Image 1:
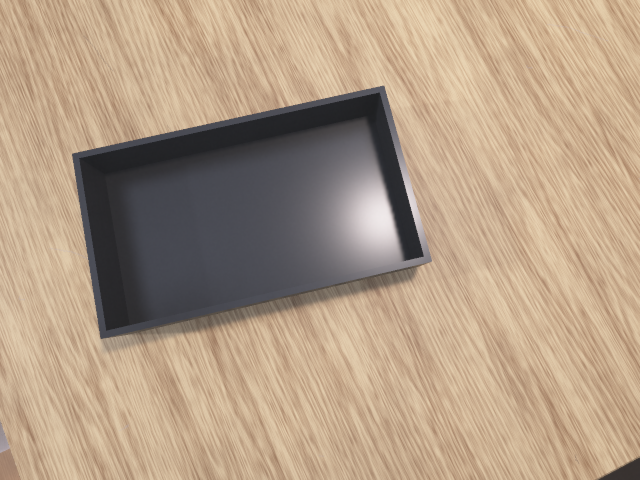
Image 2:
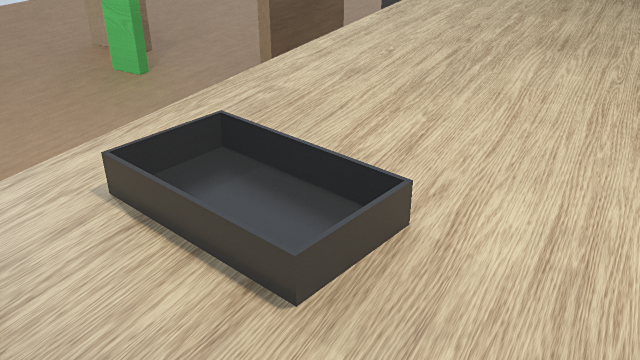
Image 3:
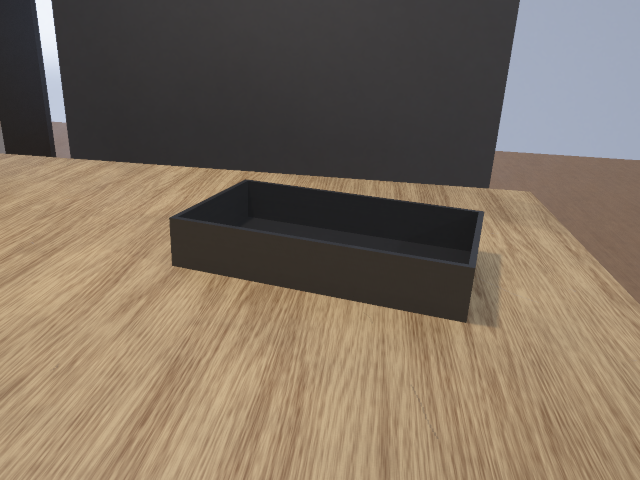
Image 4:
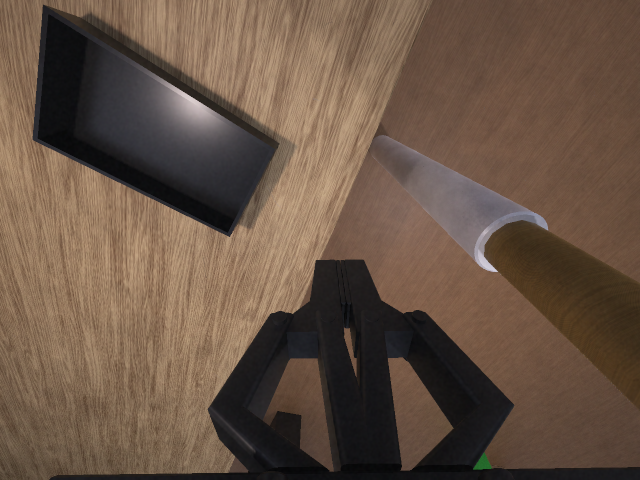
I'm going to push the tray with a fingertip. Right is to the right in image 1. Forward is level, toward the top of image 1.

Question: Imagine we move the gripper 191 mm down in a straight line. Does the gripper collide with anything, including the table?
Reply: No.
